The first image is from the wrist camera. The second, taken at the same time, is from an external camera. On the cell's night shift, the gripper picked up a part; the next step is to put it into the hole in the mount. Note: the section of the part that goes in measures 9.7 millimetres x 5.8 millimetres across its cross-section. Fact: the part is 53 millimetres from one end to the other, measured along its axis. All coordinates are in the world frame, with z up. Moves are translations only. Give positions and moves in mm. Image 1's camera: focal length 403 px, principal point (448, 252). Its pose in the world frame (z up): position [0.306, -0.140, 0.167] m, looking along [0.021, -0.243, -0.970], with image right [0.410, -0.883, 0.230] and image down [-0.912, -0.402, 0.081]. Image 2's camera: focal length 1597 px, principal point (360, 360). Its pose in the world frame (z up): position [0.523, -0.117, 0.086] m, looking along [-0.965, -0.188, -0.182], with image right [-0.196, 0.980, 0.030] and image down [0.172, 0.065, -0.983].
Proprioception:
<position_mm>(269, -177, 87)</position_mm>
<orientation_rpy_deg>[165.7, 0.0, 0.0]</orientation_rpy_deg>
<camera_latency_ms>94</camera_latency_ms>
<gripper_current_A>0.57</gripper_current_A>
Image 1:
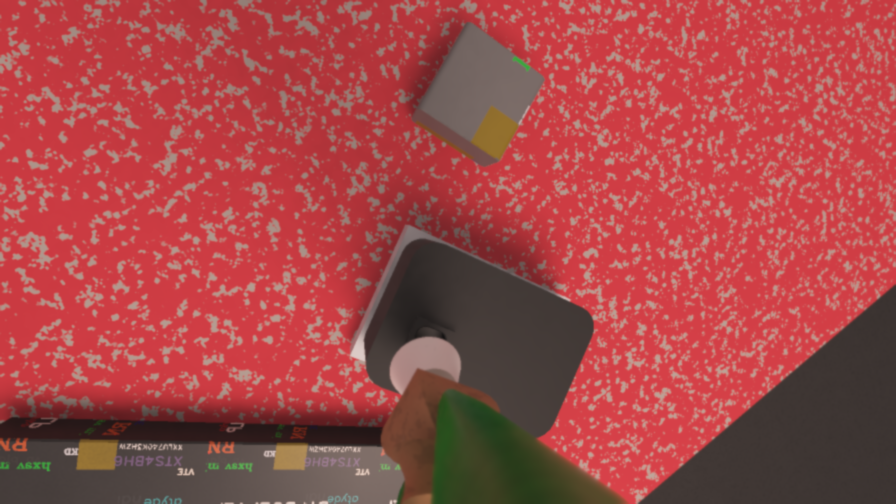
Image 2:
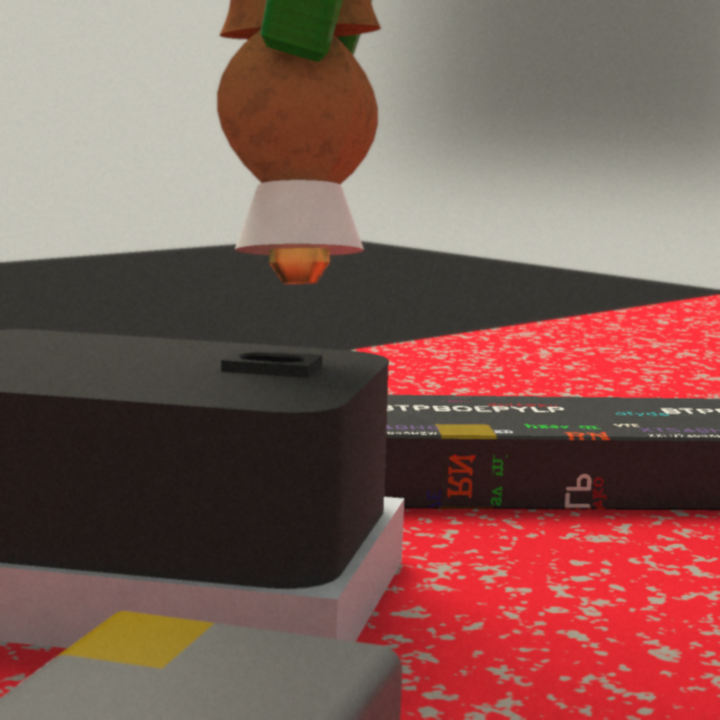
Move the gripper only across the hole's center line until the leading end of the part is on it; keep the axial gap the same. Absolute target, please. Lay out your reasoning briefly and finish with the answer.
Now at (269, -177, 87)
Move by (4, -3, 0)
x: 269 + 4 = 273
y: -177 - 3 = -180
z: 87 + 0 = 87
So: (273, -180, 87)
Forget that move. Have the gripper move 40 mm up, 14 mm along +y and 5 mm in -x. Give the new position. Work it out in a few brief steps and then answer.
Now at (269, -177, 87)
Move by (-5, 14, 40)
x: 269 - 5 = 264
y: -177 + 14 = -163
z: 87 + 40 = 127
So: (264, -163, 127)
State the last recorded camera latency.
94 ms
